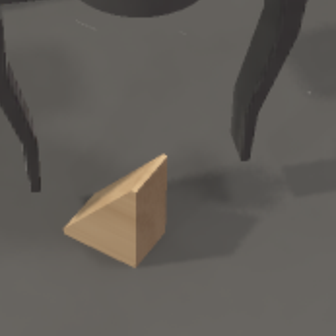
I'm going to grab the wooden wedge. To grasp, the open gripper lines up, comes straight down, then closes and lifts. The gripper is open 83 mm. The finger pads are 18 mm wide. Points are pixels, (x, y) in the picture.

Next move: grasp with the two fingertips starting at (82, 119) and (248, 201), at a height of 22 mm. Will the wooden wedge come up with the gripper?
No.
